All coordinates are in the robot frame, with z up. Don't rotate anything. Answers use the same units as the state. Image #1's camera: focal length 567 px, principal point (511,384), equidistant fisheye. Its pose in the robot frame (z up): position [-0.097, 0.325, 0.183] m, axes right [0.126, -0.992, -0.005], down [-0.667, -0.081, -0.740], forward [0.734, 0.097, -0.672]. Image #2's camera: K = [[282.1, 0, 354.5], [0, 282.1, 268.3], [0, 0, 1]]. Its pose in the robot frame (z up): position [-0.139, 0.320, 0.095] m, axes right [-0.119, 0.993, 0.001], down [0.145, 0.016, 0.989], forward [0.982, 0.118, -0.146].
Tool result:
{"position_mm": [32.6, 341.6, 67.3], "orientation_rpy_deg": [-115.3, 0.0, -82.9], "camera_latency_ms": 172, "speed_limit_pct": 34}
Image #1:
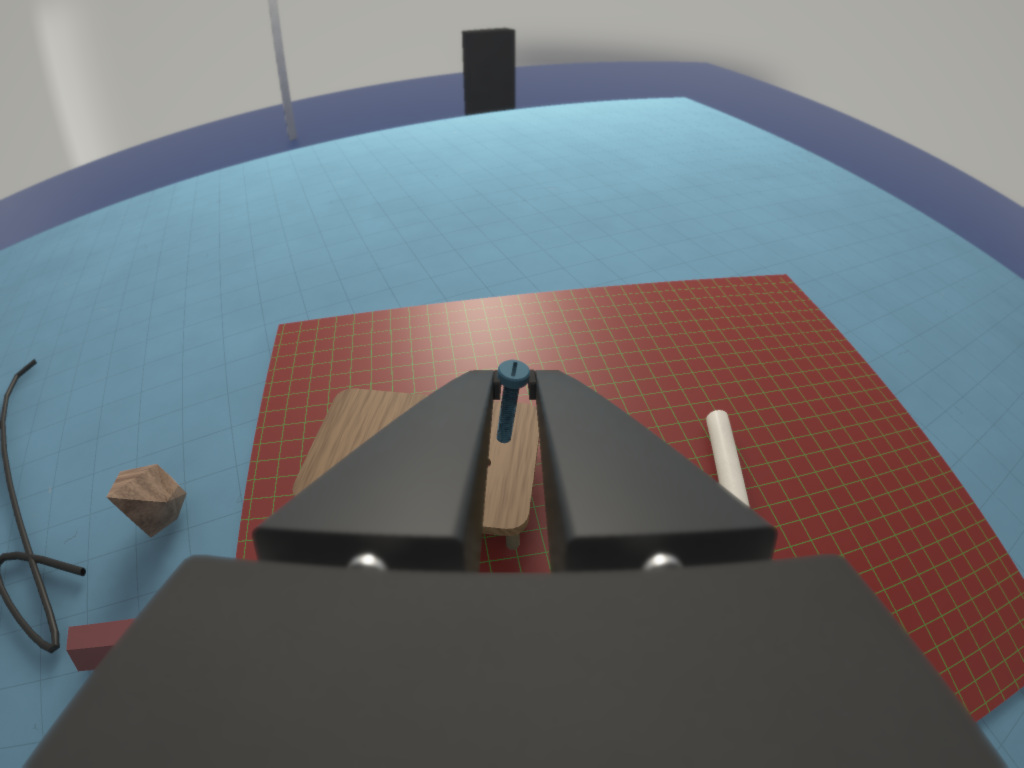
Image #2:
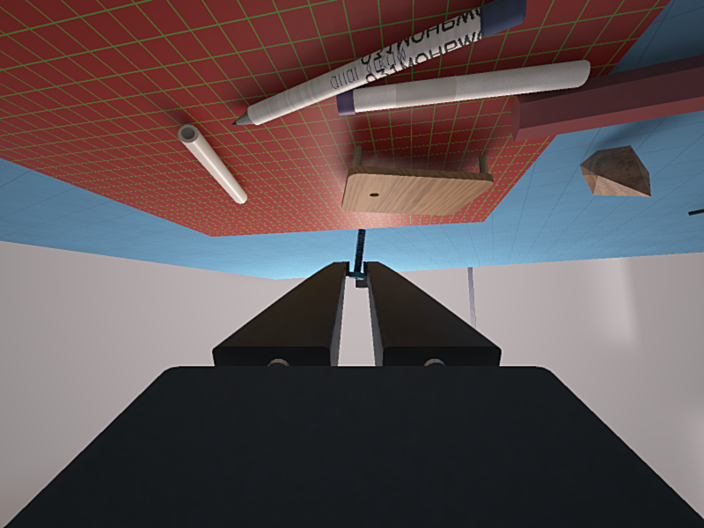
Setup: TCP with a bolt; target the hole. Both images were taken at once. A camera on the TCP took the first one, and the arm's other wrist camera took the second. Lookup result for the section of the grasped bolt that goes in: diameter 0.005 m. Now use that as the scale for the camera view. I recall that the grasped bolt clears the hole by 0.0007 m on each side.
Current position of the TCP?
[32.6, 341.6, 67.3]
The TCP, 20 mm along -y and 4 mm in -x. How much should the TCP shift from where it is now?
[-4.0, -20.0, 0.0]
